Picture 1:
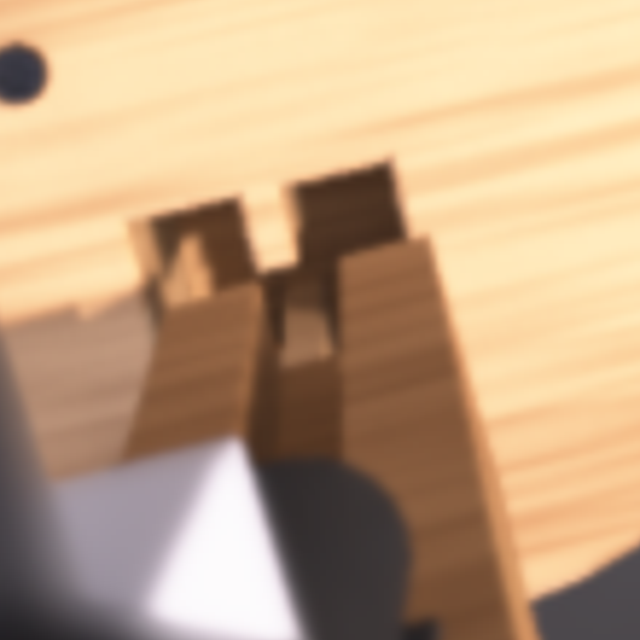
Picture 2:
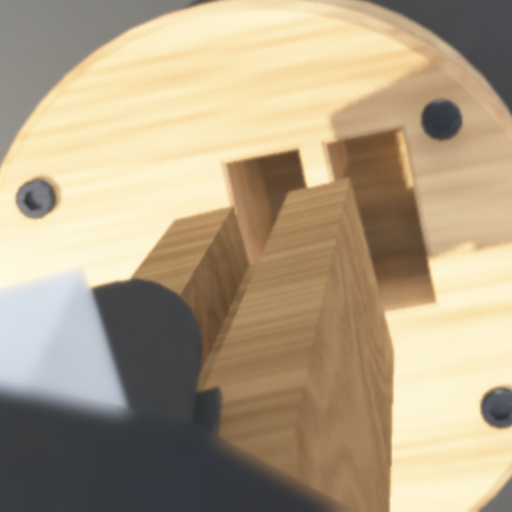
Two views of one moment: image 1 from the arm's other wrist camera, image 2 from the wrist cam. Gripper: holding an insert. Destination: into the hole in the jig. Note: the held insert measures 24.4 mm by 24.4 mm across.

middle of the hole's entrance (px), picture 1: (289, 318)
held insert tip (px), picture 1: (335, 395)
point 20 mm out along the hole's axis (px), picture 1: (286, 381)
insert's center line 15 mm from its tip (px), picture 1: (336, 452)
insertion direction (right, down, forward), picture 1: [-0.09, -0.23, 0.97]
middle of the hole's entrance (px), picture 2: (330, 233)
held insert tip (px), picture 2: (284, 285)
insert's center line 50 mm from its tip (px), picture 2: (236, 427)
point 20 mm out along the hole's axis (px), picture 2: (321, 264)
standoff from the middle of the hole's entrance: 27.4 mm
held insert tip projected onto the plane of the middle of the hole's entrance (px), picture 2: (301, 240)
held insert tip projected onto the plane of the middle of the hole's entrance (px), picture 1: (333, 306)
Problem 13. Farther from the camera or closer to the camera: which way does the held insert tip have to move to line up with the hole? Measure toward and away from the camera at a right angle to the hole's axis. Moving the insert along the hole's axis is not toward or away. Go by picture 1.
farther
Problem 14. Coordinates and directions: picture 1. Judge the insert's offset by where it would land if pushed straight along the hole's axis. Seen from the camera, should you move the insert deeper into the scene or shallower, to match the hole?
Deeper
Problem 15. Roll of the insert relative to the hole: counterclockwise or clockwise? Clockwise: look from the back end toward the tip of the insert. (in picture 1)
counterclockwise
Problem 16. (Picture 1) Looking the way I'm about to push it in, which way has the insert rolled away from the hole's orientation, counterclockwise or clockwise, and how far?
Counterclockwise, 3°.
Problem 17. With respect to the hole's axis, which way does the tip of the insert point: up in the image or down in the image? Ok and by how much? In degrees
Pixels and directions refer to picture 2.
up, 1°
